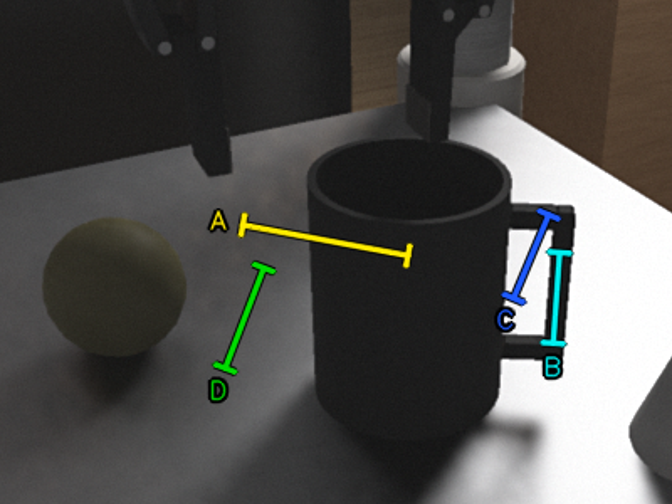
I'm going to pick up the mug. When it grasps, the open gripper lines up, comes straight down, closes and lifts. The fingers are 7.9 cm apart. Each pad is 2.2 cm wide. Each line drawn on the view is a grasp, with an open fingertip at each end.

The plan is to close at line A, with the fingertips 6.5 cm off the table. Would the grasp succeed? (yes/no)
yes
